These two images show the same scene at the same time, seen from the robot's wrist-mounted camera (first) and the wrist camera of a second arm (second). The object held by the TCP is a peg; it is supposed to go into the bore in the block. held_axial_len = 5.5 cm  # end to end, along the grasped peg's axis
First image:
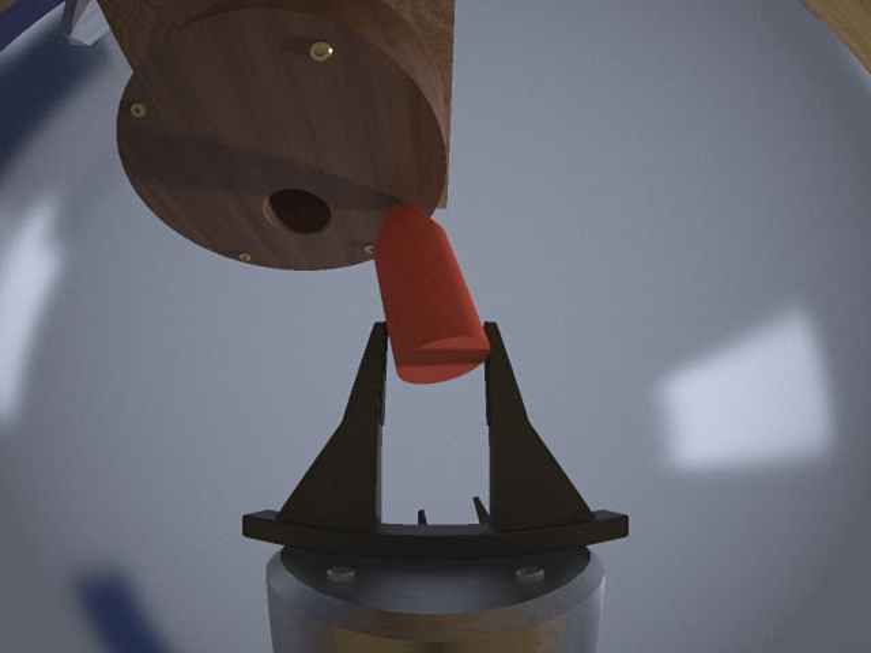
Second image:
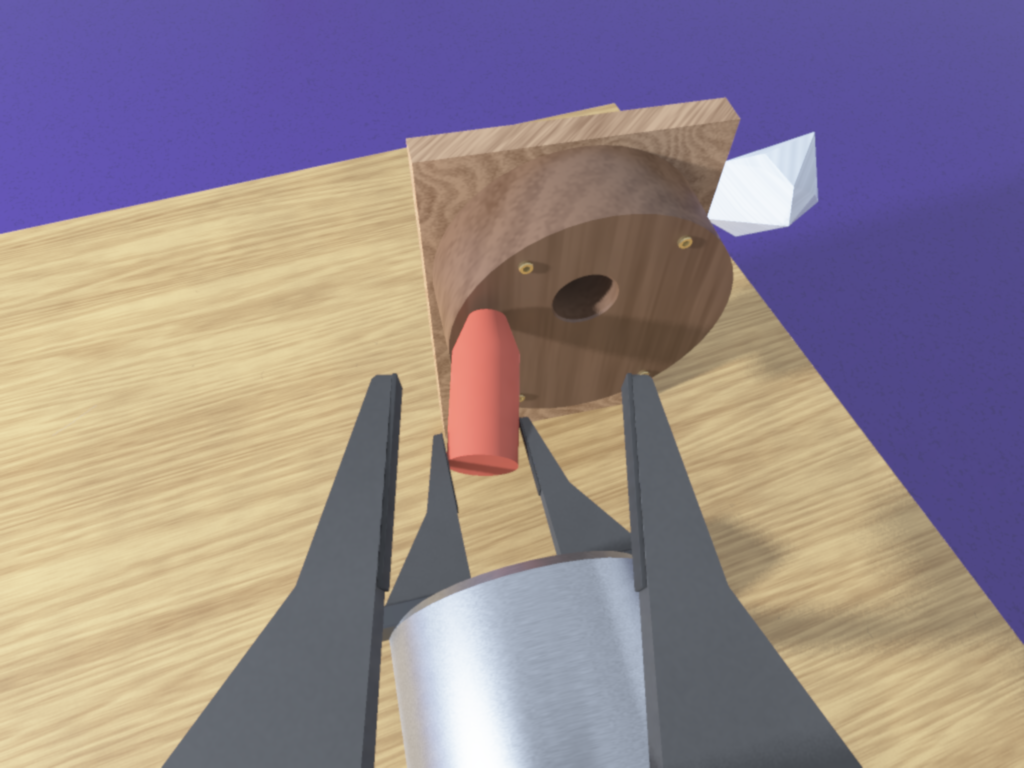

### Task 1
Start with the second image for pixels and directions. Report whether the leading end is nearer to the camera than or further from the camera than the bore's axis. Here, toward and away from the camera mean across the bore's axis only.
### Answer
Nearer
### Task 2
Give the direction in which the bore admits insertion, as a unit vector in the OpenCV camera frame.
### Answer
[-0.23, -0.81, 0.54]
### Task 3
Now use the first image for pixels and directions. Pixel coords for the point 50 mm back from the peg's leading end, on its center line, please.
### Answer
(439, 345)
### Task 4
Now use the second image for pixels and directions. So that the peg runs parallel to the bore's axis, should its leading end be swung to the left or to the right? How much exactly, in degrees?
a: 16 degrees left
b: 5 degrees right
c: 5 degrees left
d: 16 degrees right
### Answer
a
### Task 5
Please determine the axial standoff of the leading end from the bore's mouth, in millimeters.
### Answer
3.4 mm
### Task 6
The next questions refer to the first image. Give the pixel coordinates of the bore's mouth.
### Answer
(297, 213)
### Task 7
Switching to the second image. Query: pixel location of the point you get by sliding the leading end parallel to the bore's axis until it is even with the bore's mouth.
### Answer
(485, 311)
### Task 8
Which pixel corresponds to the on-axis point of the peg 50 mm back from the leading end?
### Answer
(482, 451)
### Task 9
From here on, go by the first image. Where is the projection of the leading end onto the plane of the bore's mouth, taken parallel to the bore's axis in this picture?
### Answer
(402, 212)
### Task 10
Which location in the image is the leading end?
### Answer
(402, 219)
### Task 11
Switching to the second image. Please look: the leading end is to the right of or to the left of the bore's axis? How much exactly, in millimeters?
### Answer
Left, 36.2 mm
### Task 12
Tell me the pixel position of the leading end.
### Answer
(487, 318)
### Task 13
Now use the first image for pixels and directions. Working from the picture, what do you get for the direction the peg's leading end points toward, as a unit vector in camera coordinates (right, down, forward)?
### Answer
[-0.24, -0.82, 0.52]
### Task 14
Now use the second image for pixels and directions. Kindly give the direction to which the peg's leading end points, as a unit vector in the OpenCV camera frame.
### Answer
[0.02, -0.91, 0.40]
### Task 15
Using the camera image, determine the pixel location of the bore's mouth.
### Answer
(585, 299)
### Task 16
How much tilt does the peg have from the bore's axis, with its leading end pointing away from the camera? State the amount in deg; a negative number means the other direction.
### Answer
-7
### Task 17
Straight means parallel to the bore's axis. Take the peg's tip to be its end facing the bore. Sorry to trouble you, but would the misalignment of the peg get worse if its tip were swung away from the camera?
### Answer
No
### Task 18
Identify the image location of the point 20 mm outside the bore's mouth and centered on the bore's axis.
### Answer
(601, 340)
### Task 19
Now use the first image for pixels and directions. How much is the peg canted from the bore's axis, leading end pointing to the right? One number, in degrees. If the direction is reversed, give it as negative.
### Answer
-10
